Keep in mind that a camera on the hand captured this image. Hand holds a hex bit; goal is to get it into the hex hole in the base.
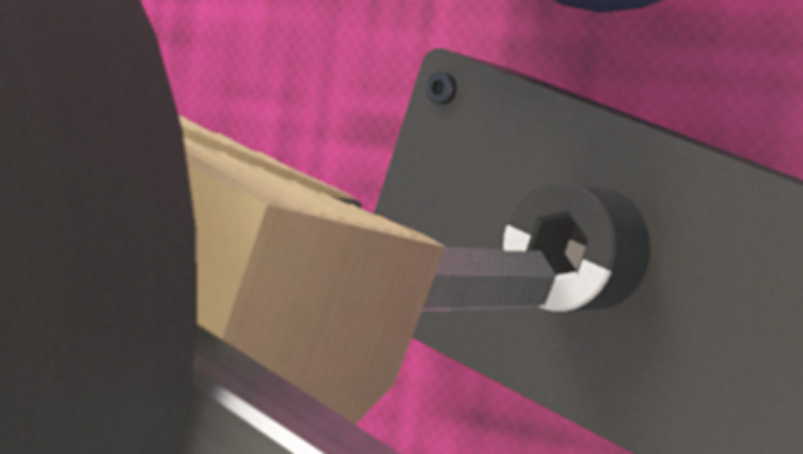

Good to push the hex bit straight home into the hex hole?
Not yet. Twist the hex bit 2 degrees counterclockwise, as seen from its rear end. Move the hex bit 4.4 mm up in the image and 2.1 mm closer to the camera. Then slide it straight in.
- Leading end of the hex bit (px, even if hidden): [531, 279]
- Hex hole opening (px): [556, 246]
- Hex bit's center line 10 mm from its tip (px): [488, 279]
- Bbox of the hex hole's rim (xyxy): [530, 216, 584, 276]
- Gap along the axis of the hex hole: 2.5 mm
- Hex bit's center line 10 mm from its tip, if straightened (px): [488, 279]
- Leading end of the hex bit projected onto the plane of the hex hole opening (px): [542, 279]
